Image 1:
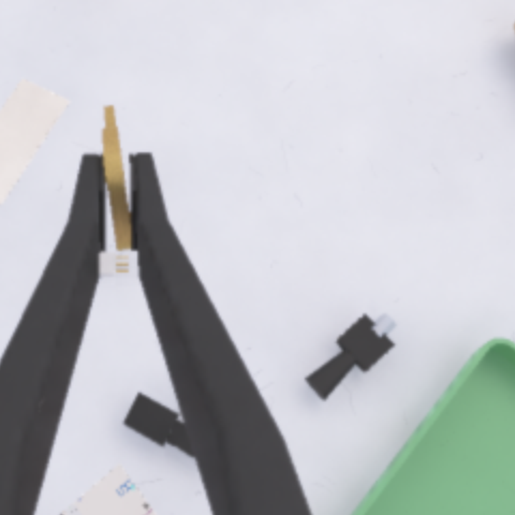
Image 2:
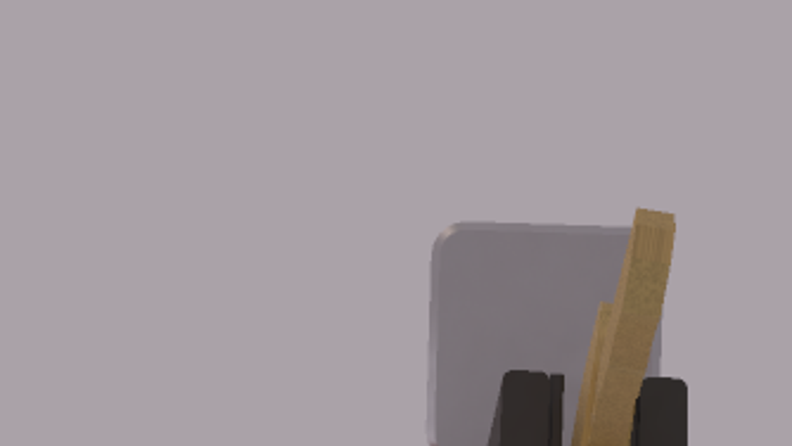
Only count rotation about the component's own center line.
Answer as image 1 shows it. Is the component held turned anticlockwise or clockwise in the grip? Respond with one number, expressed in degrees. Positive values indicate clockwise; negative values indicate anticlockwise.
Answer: -6

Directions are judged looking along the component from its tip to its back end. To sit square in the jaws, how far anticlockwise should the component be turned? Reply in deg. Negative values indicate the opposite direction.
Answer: +6

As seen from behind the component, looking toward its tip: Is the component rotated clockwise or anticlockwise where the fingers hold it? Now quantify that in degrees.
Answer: 6 degrees anticlockwise

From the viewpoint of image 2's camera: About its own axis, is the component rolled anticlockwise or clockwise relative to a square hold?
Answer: Clockwise
